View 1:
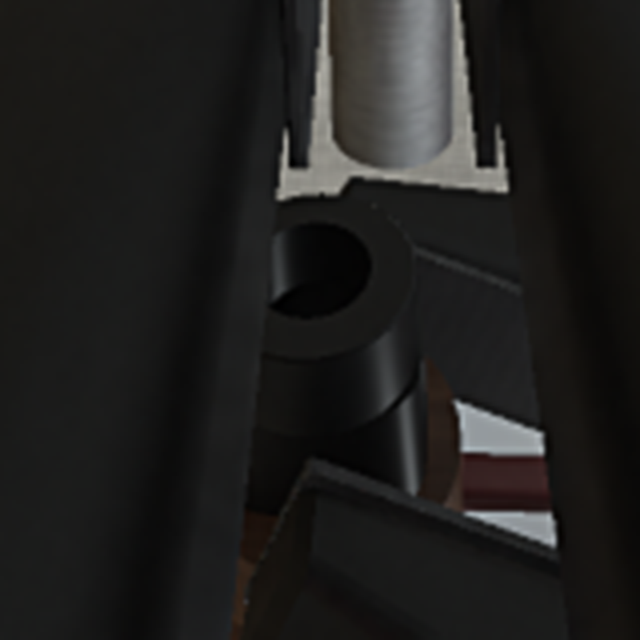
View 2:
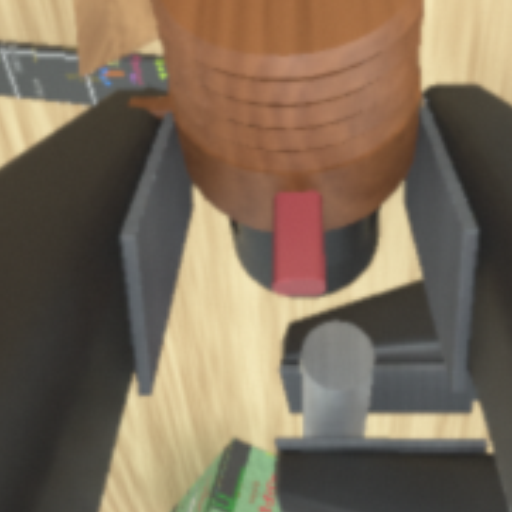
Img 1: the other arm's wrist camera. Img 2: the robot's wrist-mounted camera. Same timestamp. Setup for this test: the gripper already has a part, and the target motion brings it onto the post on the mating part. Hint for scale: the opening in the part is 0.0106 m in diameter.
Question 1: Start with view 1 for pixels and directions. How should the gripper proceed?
Tilt the part's rear end 2° to the left, pivoting on its leading end. Shift the part 0.0071 m to the right and 0.0048 m toward the viewer. Then guide it straight on.
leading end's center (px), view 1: (312, 268)
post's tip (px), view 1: (392, 127)
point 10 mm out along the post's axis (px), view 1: (393, 232)
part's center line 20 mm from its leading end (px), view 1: (326, 438)
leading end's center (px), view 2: (306, 232)
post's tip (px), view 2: (337, 355)
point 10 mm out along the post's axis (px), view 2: (339, 317)
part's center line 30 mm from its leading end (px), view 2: (293, 65)
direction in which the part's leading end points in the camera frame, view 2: [0.05, 0.71, 0.70]
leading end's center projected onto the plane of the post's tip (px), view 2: (306, 305)
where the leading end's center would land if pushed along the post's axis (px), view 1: (305, 93)
